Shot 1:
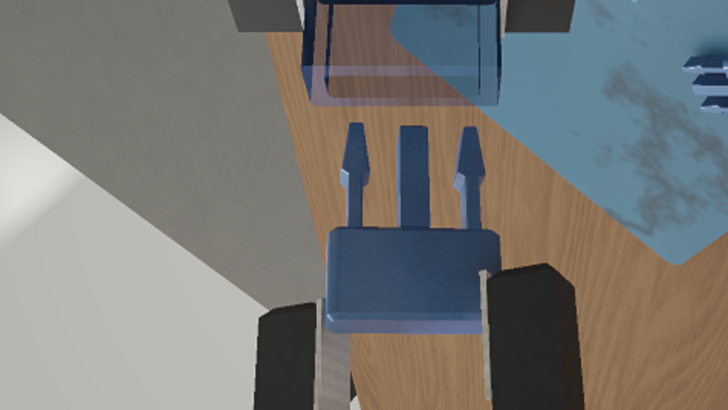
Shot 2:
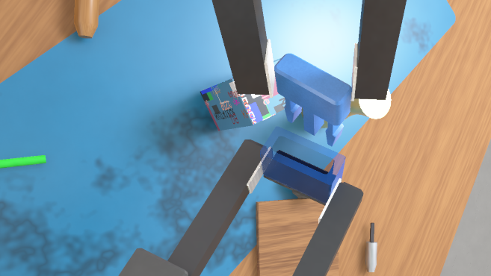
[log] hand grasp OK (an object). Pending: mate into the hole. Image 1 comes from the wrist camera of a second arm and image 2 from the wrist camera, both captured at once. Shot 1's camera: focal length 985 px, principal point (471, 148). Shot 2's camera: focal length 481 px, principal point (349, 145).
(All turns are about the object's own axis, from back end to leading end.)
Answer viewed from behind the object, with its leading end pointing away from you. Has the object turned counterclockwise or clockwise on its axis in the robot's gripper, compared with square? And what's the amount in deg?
Clockwise, 31.2°
